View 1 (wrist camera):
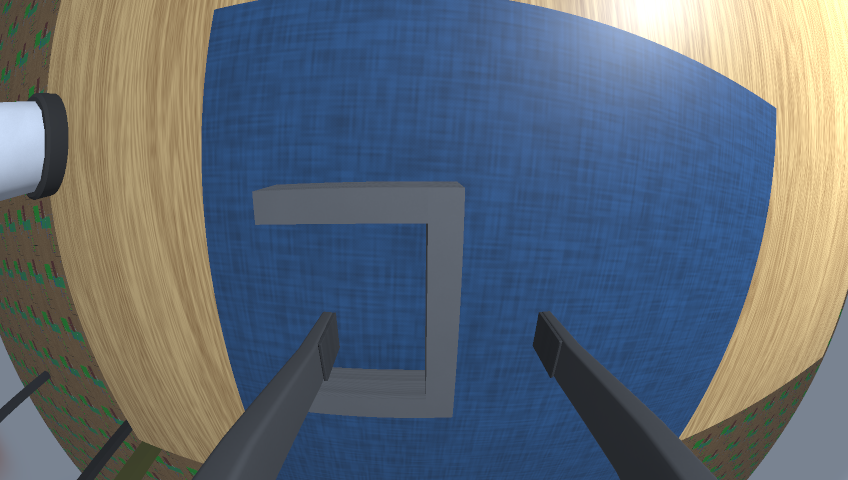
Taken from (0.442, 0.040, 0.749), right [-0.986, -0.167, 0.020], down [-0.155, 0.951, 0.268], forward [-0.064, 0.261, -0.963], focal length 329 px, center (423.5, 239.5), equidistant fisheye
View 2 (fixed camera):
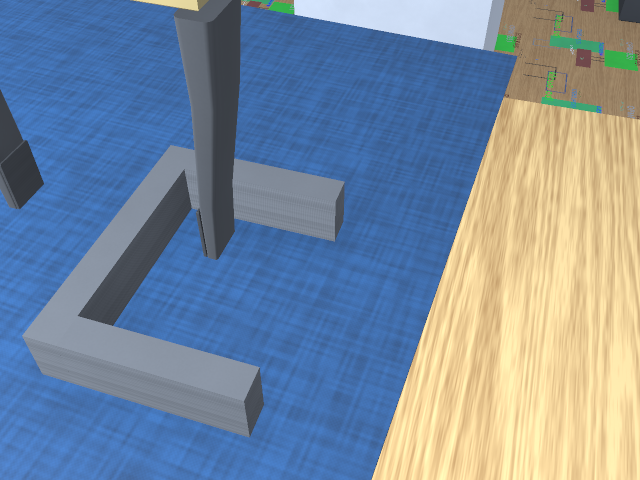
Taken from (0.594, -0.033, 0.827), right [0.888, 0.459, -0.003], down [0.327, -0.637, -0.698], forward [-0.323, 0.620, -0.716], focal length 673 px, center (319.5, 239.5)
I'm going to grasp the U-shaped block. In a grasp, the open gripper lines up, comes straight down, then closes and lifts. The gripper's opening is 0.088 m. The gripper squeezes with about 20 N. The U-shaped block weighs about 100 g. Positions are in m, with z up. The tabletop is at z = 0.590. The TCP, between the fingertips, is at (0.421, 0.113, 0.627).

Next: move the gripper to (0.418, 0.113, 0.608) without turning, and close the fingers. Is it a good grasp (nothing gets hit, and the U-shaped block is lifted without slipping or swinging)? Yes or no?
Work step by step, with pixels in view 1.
Open fingertips: (351, 312) and (528, 311)
Their height above the table: 0.018 m
Way in: clear.
The fingers overlap it by 0.008 m from their tips.
Width at the pads: 0.014 m
Once gripped, the pads press on it head-on.
Weight: about 100 g
Center of mass: (390, 311), 0.025 m horizontally from the middle of where it's gripped
The pads can hold that.
Answer: Yes

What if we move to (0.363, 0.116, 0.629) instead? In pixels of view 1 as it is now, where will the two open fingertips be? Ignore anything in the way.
(467, 356) and (630, 341)

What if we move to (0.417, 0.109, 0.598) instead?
(357, 295) and (526, 295)

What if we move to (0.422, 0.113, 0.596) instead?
(349, 299) and (515, 299)

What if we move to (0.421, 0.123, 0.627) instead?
(337, 347) and (529, 346)

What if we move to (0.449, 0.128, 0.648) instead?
(262, 371) and (475, 381)

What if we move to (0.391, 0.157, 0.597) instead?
(396, 375) and (541, 370)

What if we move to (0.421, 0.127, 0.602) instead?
(346, 327) and (513, 327)

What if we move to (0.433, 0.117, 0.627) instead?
(312, 333) and (509, 335)
